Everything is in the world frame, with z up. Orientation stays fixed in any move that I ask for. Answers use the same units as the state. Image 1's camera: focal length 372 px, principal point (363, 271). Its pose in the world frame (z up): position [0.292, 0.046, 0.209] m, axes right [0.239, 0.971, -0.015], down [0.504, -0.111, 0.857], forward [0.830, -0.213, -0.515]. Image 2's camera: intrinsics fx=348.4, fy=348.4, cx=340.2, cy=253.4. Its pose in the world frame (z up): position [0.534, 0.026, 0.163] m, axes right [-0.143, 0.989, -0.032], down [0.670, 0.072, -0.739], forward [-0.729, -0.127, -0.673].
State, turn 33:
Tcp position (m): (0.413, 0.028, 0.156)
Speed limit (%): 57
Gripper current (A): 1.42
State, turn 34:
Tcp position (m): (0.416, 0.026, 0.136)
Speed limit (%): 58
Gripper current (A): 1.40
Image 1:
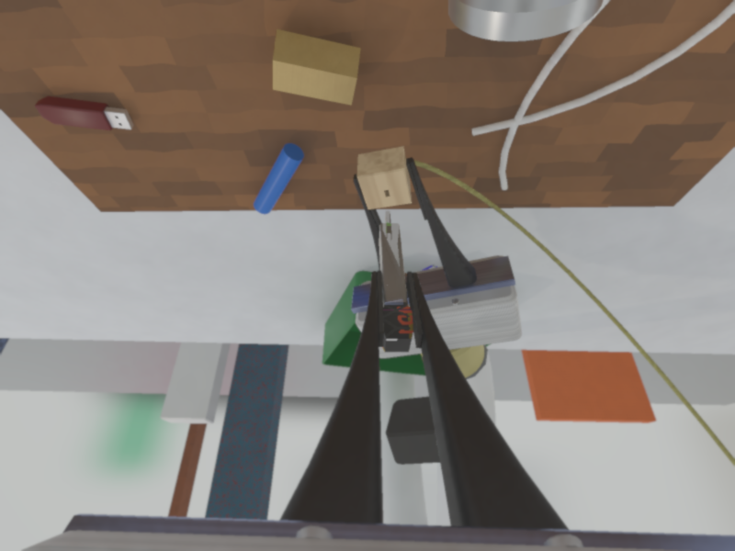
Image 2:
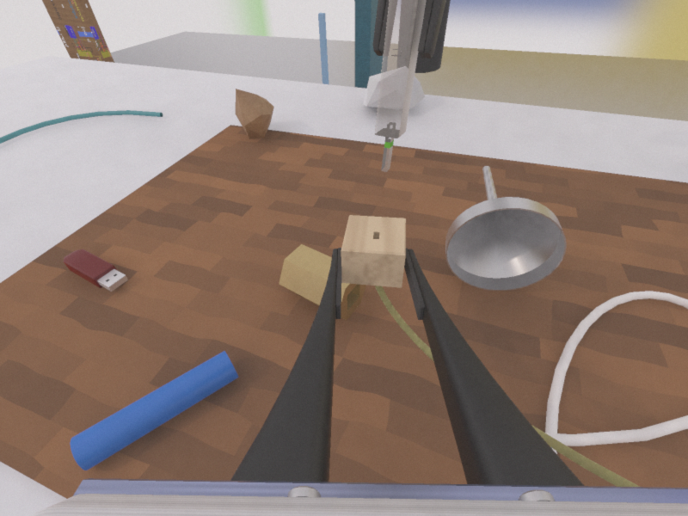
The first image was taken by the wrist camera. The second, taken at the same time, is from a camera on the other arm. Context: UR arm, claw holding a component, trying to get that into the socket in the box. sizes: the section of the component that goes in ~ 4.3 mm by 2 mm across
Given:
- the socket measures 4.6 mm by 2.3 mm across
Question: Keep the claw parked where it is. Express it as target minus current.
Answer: (0.000, 0.000, 0.000)
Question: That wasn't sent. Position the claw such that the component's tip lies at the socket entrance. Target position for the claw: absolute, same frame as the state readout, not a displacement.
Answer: (0.426, 0.024, 0.114)
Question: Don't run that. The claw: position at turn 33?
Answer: (0.413, 0.028, 0.156)
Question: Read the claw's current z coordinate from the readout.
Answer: 0.136 m
